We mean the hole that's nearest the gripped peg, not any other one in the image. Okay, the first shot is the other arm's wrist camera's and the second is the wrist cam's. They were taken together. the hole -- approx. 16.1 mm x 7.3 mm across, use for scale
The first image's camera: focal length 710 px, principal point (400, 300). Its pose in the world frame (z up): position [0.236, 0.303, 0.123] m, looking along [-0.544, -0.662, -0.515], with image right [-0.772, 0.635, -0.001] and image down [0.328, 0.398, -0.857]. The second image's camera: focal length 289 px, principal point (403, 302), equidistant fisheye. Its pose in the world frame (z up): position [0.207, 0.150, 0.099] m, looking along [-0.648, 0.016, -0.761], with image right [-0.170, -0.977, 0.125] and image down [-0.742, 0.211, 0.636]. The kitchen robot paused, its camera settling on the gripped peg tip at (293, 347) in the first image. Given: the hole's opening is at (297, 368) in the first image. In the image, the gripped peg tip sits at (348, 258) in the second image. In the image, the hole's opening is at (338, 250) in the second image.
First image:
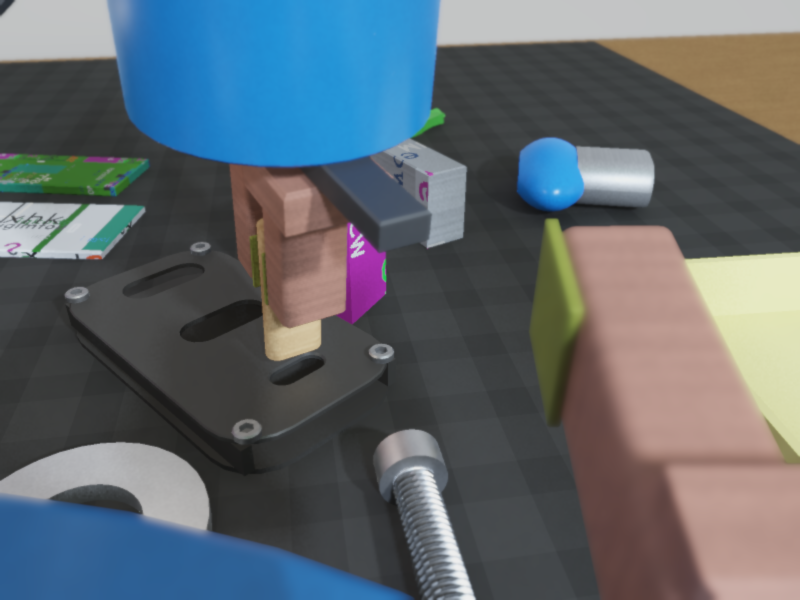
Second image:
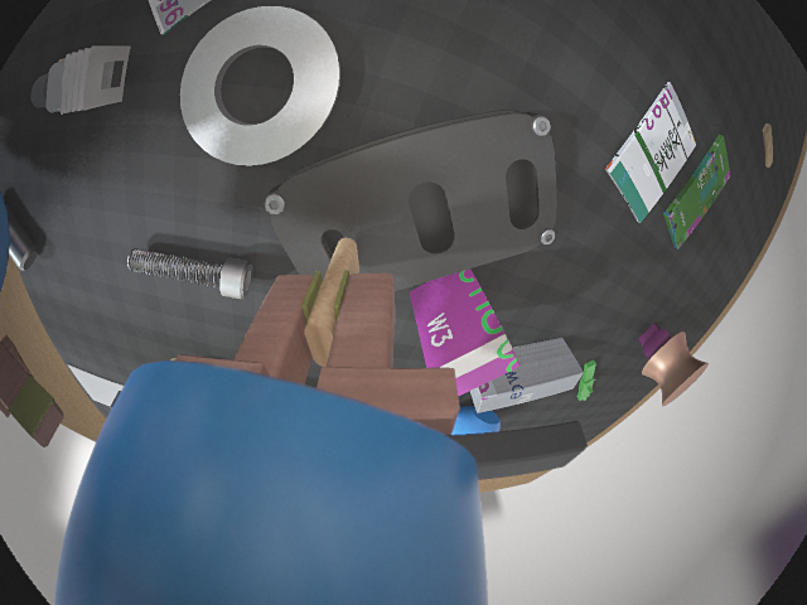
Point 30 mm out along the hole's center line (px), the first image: (288, 267)
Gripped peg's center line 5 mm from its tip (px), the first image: (293, 333)
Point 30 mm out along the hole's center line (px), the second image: (331, 307)
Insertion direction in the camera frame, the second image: [-0.13, -0.64, 0.76]
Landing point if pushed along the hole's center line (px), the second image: (349, 251)
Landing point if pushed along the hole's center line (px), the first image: (294, 360)
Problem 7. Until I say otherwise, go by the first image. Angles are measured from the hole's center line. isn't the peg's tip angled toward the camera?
no
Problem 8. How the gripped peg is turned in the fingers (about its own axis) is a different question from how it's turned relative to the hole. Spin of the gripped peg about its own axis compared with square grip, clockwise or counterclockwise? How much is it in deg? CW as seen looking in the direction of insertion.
0°
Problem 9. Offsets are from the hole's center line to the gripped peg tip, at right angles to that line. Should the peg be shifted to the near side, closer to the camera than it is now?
Yes
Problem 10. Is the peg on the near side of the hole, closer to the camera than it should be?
No
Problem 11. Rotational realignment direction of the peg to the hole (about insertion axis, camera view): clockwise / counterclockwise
counterclockwise
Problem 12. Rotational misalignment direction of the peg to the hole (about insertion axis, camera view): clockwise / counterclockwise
clockwise
